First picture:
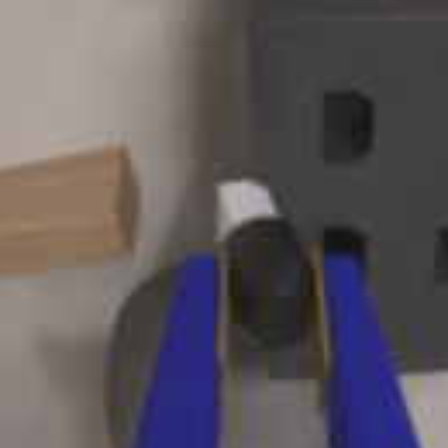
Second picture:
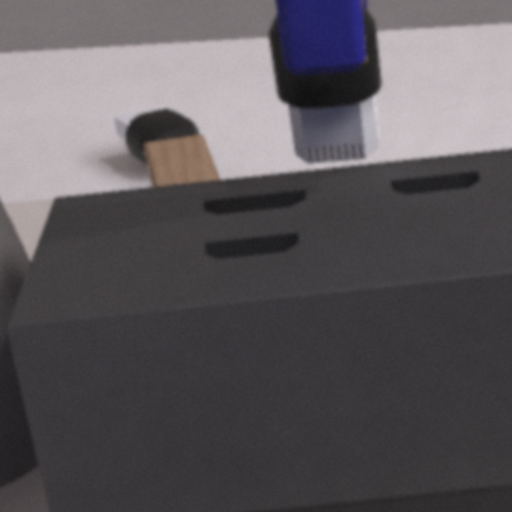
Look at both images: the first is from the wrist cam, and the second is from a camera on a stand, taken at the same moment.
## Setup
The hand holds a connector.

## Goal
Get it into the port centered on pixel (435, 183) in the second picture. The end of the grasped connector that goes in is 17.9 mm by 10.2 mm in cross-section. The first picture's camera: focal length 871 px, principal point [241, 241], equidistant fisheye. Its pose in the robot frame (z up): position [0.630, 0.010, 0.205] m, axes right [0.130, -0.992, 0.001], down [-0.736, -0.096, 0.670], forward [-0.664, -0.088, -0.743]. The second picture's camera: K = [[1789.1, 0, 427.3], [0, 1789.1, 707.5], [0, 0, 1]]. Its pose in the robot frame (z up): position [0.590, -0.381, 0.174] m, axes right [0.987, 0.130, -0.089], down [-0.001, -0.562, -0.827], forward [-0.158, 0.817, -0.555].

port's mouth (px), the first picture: [347, 128]
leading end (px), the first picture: [242, 214]
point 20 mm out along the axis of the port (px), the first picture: [358, 189]
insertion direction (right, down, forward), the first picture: [0.00, -0.67, 0.74]
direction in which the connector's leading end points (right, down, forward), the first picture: [-0.23, -0.64, 0.73]
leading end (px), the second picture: [337, 149]
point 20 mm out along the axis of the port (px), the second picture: [426, 82]
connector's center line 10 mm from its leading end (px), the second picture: [331, 106]
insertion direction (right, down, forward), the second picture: [0.09, 0.83, 0.56]
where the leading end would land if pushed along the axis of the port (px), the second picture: [338, 160]
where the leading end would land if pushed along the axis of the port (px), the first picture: [242, 207]

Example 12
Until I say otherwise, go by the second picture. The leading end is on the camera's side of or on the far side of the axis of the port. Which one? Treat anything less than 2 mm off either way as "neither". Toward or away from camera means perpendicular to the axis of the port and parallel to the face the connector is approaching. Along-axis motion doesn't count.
far side

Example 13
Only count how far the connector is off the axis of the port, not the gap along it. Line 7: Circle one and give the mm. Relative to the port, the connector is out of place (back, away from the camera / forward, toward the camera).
Back, away from the camera, 22.4 mm

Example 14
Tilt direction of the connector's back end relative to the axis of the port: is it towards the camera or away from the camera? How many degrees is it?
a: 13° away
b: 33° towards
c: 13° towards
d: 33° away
c
